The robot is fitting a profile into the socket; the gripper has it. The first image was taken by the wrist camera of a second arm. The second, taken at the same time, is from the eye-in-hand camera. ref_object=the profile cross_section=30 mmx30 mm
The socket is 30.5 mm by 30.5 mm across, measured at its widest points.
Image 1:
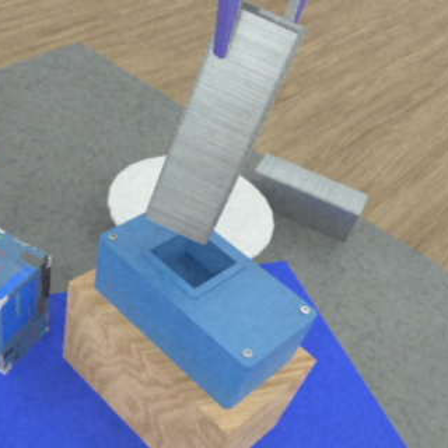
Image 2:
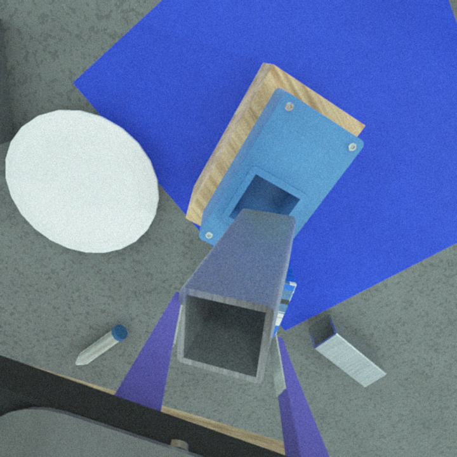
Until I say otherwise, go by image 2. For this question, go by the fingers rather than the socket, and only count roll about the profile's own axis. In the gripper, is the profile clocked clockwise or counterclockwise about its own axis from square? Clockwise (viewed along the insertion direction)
Counterclockwise
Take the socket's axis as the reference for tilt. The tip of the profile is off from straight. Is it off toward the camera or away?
away
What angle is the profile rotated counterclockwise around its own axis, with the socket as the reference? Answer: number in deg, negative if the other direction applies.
26
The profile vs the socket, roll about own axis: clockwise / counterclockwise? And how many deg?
Counterclockwise, 26°
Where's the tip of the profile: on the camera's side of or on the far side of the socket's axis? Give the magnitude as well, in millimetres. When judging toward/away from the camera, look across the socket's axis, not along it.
Far side, 9.3 mm
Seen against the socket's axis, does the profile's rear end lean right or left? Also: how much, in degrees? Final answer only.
Left, 13°
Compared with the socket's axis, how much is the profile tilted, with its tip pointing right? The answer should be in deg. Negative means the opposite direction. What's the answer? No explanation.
13
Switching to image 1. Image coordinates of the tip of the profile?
(182, 219)
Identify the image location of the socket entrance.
(193, 256)
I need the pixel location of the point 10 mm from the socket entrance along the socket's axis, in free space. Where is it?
(198, 240)
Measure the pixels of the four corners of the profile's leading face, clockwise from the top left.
(161, 194), (218, 221), (205, 246), (142, 216)
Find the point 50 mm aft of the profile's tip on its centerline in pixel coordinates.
(227, 112)
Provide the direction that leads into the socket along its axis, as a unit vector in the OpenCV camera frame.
[-0.15, 0.62, 0.77]
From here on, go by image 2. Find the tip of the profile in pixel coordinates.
(265, 237)
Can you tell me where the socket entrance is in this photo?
(264, 208)
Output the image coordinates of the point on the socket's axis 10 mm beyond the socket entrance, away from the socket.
(265, 215)
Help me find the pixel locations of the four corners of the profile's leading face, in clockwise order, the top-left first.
(241, 207), (296, 216), (288, 267), (236, 257)
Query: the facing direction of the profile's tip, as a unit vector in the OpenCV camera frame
[0.26, -0.34, 0.91]
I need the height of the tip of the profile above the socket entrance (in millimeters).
18.6 mm
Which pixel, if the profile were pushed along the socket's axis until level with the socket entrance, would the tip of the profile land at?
(262, 223)
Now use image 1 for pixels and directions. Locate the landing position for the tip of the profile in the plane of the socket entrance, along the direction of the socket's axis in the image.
(174, 249)
